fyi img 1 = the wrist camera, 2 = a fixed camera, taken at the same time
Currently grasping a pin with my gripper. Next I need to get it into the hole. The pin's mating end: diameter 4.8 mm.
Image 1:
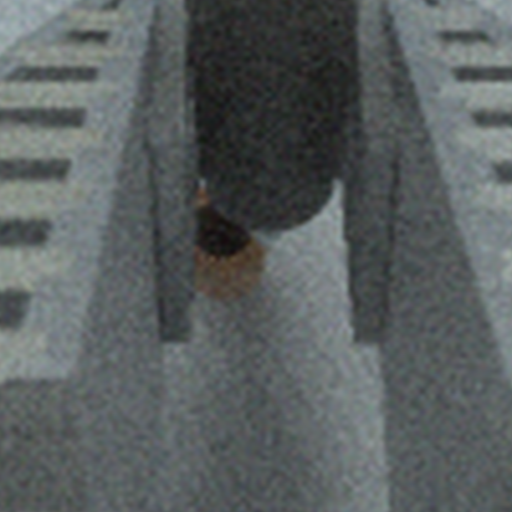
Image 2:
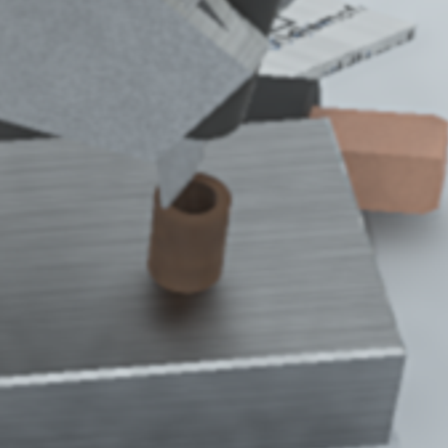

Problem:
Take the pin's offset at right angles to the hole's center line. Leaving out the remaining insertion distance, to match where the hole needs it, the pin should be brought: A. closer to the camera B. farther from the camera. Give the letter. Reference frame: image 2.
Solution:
B
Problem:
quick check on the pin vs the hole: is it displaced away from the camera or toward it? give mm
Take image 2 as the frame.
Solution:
toward the camera, 3.1 mm
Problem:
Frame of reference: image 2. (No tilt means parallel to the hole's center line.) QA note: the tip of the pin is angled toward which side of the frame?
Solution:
Left
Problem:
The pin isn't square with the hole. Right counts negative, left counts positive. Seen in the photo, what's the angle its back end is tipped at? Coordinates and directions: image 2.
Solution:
-7°
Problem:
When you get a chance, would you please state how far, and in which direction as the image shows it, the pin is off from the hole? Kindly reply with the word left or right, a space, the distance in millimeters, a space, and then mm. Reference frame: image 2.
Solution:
left 2.9 mm
